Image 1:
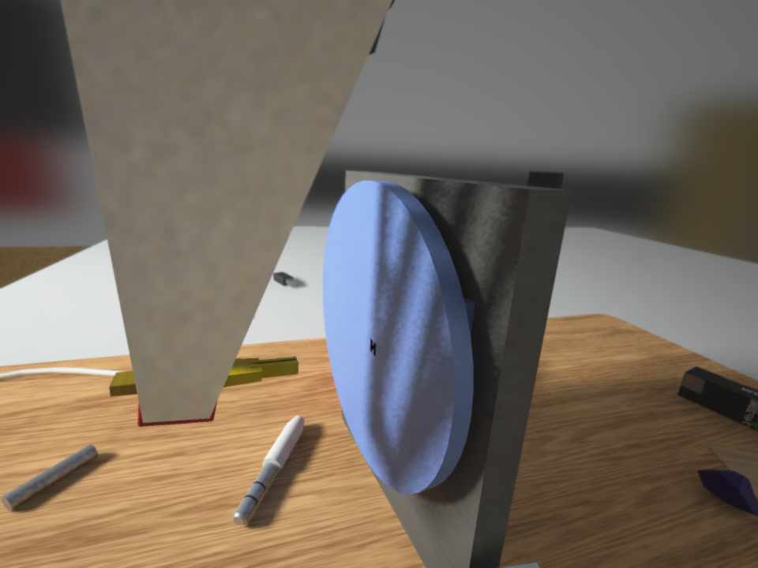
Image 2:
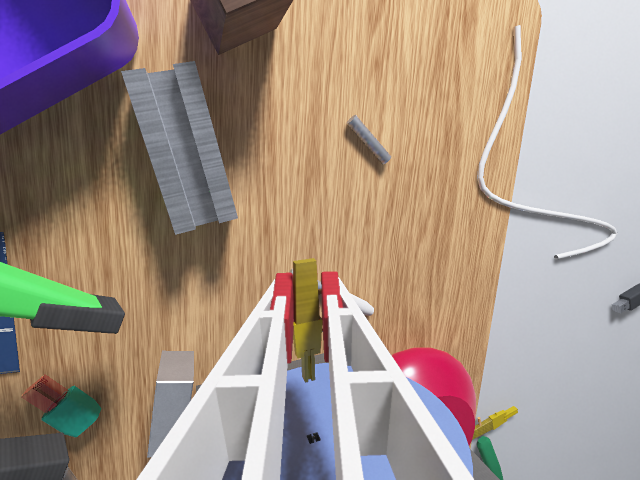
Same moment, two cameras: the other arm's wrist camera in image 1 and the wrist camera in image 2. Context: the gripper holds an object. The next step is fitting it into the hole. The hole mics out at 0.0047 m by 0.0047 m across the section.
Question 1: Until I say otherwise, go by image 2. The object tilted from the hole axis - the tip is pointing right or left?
Left
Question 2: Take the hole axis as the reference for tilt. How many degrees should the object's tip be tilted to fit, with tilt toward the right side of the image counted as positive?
3°
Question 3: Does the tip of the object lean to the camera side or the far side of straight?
It leans to the far side, by 3°.
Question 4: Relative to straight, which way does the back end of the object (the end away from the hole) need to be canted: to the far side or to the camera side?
Far side
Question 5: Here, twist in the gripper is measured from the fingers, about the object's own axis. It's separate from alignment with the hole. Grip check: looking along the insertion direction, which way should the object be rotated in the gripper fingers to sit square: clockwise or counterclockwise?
Clockwise
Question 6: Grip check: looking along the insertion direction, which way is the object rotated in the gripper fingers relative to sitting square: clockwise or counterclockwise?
Counterclockwise
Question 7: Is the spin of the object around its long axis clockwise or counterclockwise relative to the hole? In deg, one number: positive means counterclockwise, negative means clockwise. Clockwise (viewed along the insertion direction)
2
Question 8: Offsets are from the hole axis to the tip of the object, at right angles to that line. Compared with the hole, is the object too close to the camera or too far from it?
Too far
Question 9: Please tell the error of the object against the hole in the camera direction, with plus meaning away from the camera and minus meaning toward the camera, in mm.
+2.2 mm
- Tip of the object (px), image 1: (297,365)
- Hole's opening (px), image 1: (372,347)
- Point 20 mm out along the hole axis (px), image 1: (320,356)
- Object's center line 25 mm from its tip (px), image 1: (218,373)
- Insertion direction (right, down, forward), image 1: [0.91, -0.09, 0.41]
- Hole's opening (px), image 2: (313,437)
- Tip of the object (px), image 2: (308,378)
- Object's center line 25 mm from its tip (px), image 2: (306,326)
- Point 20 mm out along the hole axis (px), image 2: (309,398)
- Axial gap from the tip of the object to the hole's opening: 28.2 mm
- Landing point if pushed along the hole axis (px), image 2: (313,433)
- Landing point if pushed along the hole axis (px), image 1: (371,351)
